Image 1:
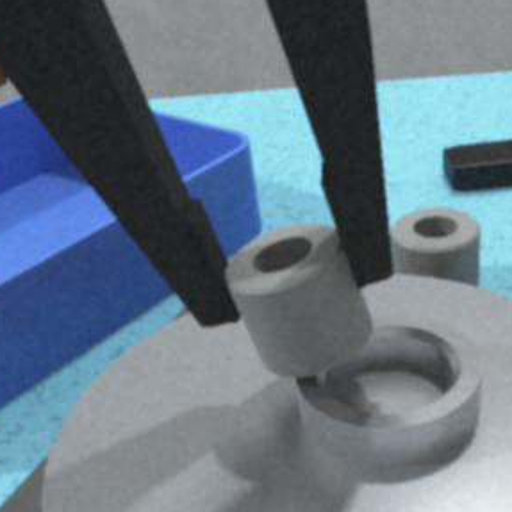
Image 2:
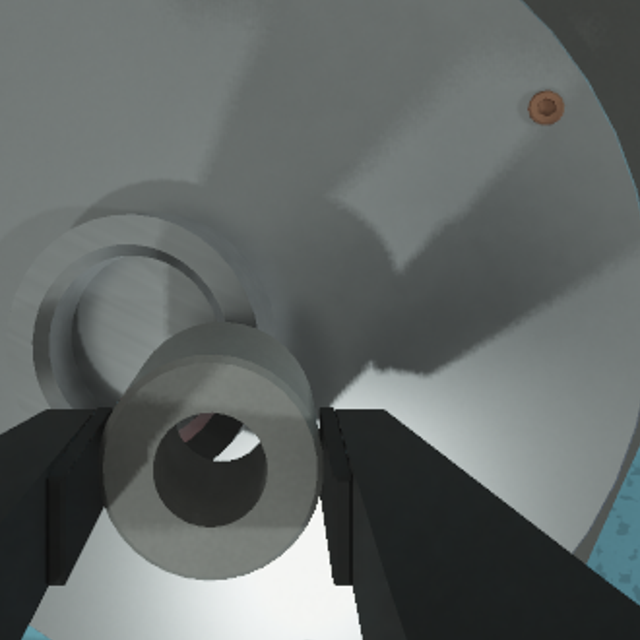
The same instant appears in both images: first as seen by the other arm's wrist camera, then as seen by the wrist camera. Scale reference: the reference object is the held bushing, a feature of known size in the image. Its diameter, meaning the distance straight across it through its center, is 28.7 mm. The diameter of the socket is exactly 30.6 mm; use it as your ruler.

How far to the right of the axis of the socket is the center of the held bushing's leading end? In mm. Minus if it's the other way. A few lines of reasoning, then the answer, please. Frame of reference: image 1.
Leading end at [316, 339], socket at [388, 366]
Gap along the axis ≈ 3.4 mm
Pushed straight in, it lands at [317, 350]
Its miss has a component of 68.8 px to the left
Scale that way ≈ 4.13 px/mm
Offset = 68.8 / 4.13 = 16.7 mm
So: -16.7

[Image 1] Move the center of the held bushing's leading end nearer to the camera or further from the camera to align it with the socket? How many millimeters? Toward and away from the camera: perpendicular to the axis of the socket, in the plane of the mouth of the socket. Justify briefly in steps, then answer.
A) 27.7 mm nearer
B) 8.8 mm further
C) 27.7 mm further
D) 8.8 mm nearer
Image 1: leading end at [316, 339], socket at [388, 366]
Image 2: leading end at [221, 414], socket at [128, 350]
Let g be the gap along the axis, d the offset away from image 1's camera, and s the offset to the right in image 1
s ≈ -16.7 mm
In image 1 it looks 7.6 mm out along the axis: 0.8 g + 0.61 d + 0.03 s = 7.6
In image 2 it looks 15.1 mm across the axis (down is positive): 0.9 d - 0.43 s = 15.1
Solving: g = 3.4 mm, d = 8.8 mm
So: D

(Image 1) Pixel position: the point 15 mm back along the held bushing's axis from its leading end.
[296, 289]

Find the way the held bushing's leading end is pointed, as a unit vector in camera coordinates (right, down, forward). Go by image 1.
[0.28, 0.76, 0.59]

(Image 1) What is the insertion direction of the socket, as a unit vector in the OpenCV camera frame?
[0.05, 0.79, 0.61]

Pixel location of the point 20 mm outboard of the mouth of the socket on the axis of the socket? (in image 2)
[72, 377]

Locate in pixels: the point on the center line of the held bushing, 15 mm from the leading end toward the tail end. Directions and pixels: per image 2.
[215, 445]

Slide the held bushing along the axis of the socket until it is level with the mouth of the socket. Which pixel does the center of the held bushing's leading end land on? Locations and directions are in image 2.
[227, 408]

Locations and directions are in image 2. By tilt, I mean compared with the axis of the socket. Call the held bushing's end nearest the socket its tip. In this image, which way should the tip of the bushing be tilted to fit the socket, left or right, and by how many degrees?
Right, 13 degrees

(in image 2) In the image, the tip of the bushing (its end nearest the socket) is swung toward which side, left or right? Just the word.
left

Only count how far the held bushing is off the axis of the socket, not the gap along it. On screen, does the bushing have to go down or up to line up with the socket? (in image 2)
Up

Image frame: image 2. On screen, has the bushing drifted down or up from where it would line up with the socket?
Down
